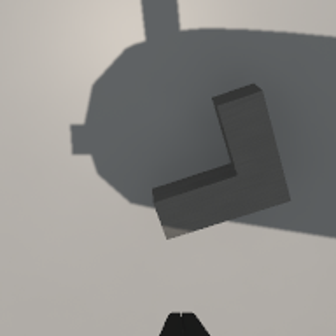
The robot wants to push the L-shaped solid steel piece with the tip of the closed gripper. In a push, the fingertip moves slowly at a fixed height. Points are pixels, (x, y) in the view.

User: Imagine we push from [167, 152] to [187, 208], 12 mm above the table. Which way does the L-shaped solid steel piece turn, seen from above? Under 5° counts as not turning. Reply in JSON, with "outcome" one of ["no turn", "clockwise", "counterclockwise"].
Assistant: {"outcome": "counterclockwise"}
